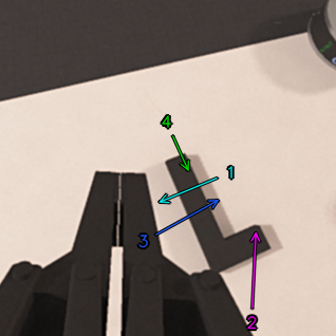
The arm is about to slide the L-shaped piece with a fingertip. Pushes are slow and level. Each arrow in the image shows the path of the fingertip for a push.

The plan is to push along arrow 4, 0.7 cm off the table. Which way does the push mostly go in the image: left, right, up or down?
down

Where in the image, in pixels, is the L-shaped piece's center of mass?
[209, 218]

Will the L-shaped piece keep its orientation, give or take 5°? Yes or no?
Yes
